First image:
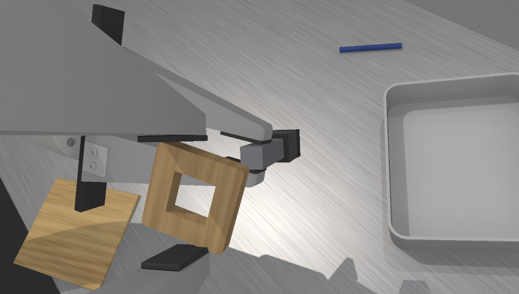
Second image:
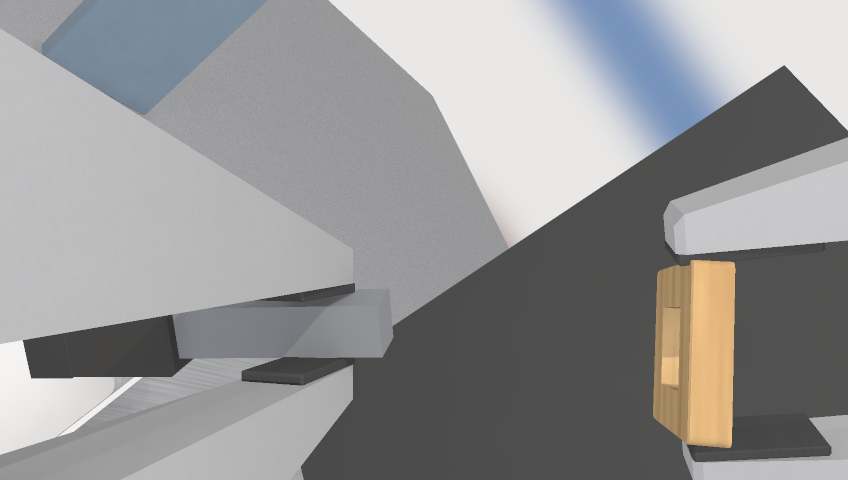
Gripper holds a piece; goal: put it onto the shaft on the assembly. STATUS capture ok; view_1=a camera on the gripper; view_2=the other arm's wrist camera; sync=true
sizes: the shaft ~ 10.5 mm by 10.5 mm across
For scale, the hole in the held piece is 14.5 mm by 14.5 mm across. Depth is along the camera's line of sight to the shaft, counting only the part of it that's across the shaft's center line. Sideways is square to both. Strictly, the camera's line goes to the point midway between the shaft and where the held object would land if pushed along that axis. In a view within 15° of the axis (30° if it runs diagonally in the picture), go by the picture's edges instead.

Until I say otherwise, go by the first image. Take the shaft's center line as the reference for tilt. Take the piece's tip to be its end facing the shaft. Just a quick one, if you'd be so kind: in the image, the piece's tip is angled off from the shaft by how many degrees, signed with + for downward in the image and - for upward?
-5°
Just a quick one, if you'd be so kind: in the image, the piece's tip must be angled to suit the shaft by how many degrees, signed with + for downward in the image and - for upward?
+5°
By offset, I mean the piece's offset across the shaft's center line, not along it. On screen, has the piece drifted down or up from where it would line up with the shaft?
Down
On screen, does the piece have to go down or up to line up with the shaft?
Up
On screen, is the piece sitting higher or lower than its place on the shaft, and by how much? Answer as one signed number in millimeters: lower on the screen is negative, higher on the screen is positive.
-3.6 mm
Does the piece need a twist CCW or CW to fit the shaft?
It needs a 20° twist CCW.
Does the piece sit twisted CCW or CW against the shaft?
It sits twisted 20° CW.
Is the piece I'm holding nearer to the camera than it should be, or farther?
It's farther than it should be.
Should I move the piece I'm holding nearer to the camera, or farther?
I should move it nearer.
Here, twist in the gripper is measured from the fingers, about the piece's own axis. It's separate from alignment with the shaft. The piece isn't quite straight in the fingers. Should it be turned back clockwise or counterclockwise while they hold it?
It should be turned back counterclockwise, 20 degrees.
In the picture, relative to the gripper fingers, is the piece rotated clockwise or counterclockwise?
It's rotated clockwise.
